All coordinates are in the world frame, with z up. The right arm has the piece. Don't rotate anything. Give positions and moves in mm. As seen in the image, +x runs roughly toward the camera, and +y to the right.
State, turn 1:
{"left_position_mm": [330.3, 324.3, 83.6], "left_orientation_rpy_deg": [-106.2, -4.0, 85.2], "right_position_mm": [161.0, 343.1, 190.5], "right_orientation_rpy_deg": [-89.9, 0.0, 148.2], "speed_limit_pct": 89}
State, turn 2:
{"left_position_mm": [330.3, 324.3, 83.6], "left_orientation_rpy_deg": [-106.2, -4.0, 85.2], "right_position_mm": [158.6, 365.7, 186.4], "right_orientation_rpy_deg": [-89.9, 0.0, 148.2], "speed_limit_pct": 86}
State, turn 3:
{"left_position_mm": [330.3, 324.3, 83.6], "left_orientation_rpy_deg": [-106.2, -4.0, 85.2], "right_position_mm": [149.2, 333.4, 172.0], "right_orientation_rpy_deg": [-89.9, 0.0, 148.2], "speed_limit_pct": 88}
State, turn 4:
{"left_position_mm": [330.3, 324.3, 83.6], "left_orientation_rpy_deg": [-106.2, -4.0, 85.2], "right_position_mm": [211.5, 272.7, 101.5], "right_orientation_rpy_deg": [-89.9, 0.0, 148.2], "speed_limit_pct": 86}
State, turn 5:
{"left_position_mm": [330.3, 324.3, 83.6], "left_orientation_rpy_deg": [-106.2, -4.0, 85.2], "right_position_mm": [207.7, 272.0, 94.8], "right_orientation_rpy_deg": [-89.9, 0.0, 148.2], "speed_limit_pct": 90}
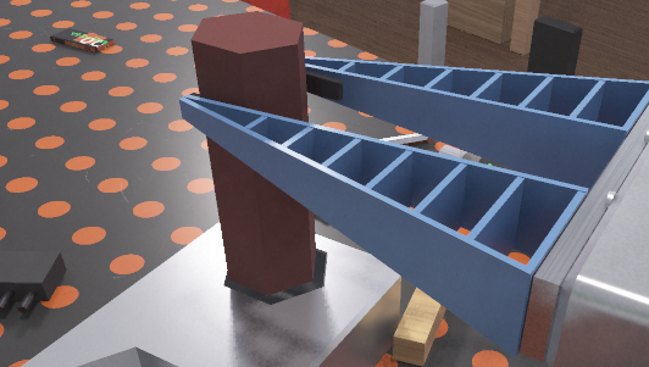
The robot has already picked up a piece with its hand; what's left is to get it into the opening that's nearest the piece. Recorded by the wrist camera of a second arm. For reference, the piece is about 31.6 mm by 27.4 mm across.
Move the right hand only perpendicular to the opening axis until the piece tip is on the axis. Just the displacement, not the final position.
[-0.1, 1.1, 0.0]
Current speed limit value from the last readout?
90%
